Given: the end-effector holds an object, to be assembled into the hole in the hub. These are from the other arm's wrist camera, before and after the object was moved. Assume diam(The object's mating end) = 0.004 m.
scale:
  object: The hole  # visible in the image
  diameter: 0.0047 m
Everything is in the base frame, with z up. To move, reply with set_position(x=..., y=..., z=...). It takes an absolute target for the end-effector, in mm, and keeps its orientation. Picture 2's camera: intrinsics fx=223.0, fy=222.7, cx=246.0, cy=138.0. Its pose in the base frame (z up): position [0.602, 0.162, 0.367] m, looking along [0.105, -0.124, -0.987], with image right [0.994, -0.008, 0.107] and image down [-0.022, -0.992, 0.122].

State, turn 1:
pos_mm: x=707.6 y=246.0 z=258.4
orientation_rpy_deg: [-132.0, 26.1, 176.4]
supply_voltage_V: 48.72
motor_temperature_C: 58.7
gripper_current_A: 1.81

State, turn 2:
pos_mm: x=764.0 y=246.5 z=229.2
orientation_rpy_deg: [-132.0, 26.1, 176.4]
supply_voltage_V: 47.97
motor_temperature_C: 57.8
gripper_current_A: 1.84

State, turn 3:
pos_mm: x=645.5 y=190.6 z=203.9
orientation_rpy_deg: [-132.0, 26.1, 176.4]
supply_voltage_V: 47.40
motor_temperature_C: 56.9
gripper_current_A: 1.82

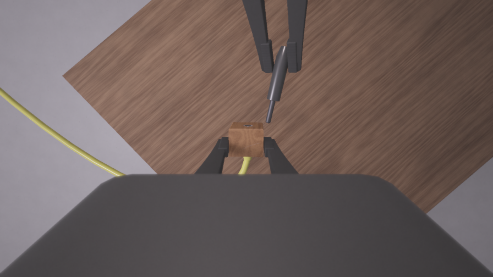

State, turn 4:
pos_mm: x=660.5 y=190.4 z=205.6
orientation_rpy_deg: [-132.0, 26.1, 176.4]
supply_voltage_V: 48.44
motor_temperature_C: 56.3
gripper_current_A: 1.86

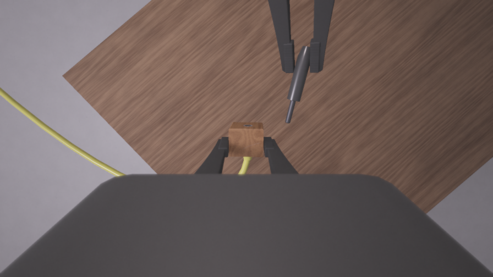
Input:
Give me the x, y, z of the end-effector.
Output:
x=660.5 y=190.4 z=205.6
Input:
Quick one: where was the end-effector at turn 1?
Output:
x=707.6 y=246.0 z=258.4
